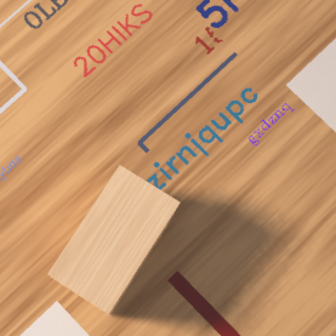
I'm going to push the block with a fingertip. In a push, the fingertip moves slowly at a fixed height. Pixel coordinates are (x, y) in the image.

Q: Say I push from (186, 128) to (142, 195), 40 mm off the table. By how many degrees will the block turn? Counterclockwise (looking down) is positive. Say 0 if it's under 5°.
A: 0
